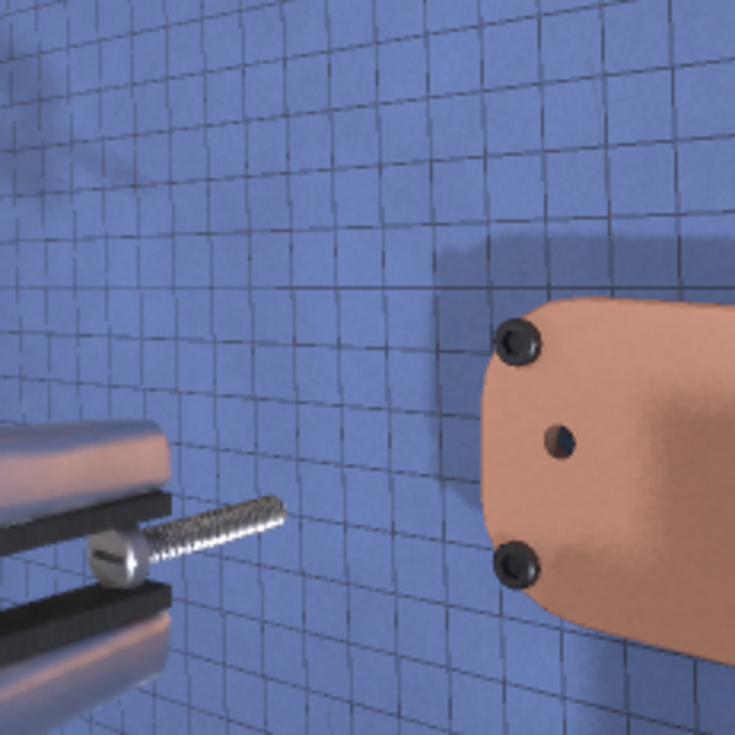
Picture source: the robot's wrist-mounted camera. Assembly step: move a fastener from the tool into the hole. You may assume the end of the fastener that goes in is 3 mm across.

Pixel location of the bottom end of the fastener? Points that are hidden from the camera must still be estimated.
x=274, y=510
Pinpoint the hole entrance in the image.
x=559, y=442
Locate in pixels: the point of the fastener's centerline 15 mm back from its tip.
x=155, y=543
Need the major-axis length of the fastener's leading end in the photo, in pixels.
34
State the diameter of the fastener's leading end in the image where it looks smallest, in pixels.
24
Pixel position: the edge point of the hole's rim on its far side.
x=544, y=445
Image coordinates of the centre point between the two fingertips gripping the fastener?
x=150, y=544
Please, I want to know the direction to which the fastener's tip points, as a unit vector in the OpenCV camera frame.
[0.75, -0.05, 0.66]
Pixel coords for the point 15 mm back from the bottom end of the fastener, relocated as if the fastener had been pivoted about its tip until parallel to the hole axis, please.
x=152, y=537
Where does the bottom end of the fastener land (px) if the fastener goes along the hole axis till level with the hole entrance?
x=546, y=451
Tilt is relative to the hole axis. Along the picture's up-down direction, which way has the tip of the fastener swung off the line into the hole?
Upward
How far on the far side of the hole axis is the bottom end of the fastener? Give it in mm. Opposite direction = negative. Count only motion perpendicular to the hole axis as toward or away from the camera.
1.9
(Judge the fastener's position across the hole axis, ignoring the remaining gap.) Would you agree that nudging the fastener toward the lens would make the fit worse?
No
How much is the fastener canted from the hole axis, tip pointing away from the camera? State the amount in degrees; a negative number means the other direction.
1
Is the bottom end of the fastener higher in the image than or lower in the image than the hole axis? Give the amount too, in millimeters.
0.7 mm lower
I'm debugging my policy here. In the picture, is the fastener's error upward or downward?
Downward
